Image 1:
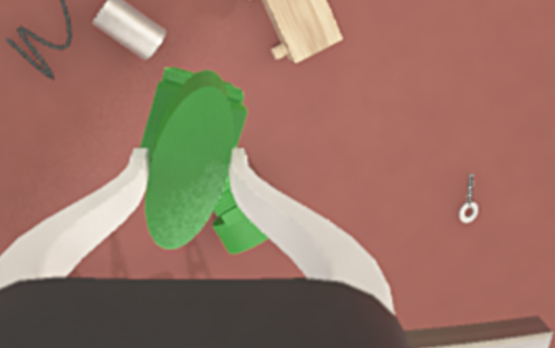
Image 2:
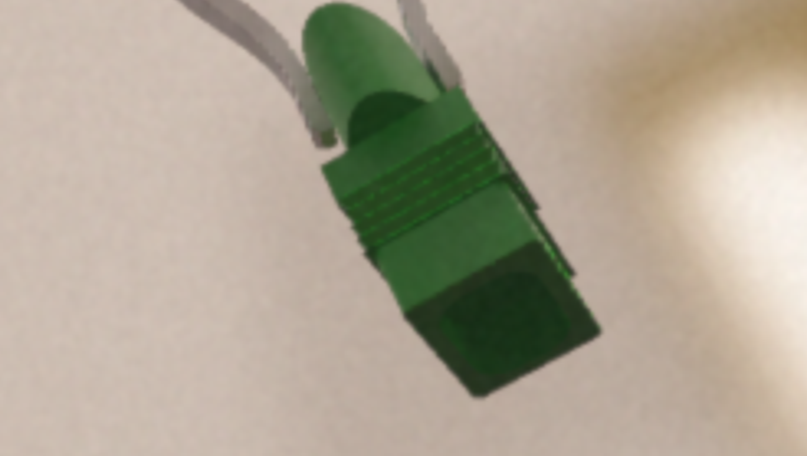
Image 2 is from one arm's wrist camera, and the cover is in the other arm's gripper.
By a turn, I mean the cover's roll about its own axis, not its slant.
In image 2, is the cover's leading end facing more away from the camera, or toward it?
Toward
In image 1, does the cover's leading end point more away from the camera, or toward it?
Away
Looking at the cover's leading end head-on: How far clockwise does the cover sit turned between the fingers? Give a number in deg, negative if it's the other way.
-16
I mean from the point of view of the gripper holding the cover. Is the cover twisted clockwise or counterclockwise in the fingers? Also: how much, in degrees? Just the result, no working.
16 degrees clockwise
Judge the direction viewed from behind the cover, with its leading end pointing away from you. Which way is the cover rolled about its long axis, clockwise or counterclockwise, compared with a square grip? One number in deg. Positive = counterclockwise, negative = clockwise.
-16
